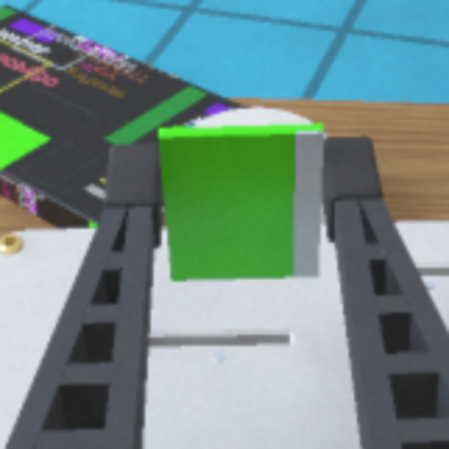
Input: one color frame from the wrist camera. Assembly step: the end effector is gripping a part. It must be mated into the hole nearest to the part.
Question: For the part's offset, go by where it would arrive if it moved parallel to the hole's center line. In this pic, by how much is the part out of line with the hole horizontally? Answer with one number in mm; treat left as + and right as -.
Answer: -5 mm
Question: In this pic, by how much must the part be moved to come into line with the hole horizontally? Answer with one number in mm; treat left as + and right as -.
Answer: +5 mm
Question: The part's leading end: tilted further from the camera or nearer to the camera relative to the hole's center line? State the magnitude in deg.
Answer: 8° further
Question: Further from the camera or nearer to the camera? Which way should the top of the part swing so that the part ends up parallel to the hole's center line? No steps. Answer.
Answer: Further
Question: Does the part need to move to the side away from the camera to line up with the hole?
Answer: Yes
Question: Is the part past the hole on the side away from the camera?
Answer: No
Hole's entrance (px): x=218, y=337
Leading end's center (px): x=244, y=275
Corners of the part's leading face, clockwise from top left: x=171, y=272, x=317, y=268, x=318, y=278, x=171, y=282
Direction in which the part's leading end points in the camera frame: [0.02, 0.75, 0.66]
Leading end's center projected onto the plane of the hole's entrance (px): x=247, y=348
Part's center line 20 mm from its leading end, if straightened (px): x=241, y=175
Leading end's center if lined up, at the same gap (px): x=214, y=265
